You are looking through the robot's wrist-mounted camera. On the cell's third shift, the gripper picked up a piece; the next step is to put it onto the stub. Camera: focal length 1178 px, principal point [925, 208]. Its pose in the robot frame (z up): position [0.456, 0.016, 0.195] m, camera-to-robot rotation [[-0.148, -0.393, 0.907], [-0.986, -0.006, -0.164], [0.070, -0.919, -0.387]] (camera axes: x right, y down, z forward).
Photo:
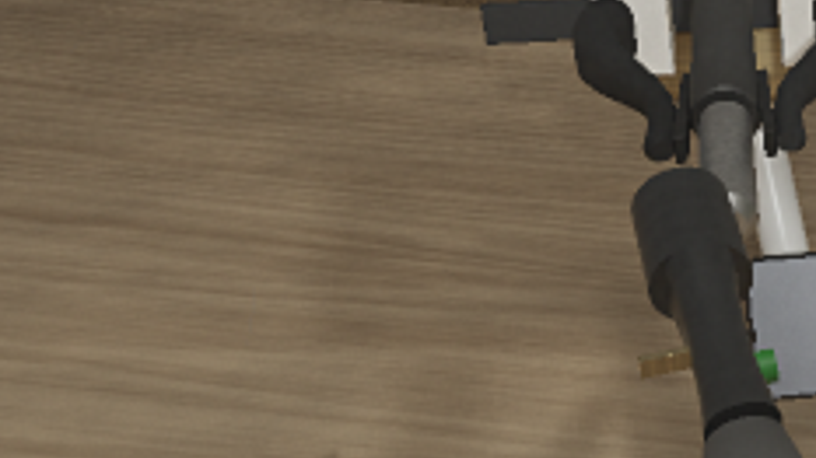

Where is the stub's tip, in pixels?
[729, 225]
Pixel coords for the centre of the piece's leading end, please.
[680, 204]
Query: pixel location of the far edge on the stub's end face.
[729, 240]
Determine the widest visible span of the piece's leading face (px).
99
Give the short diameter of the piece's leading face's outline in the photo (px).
75
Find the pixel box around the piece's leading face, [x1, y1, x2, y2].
[630, 165, 728, 241]
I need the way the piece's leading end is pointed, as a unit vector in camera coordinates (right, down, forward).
[-0.32, -0.62, 0.72]
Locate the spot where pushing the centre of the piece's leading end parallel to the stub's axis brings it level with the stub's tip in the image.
[680, 198]
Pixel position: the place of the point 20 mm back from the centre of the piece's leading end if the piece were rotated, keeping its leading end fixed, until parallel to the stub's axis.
[677, 281]
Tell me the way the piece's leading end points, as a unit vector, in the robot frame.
[0.94, 0.20, 0.27]
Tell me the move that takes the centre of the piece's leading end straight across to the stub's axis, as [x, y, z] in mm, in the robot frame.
[0.8, -7.2, -4.7]
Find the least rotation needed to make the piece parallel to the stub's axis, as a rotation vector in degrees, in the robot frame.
[1, 8, -10]
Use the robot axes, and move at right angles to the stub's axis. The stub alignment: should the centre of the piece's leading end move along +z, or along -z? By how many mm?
4.7 mm -z
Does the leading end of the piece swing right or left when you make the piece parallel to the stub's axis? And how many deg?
10° right
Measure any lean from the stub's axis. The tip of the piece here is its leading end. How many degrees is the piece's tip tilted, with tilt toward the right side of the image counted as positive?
-10°
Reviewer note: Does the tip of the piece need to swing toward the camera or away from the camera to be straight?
The tip needs to swing 8° away from the camera.
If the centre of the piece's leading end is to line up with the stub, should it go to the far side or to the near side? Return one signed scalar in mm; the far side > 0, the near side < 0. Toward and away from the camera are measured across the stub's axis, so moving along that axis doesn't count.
4.7
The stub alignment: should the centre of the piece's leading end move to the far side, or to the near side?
far side
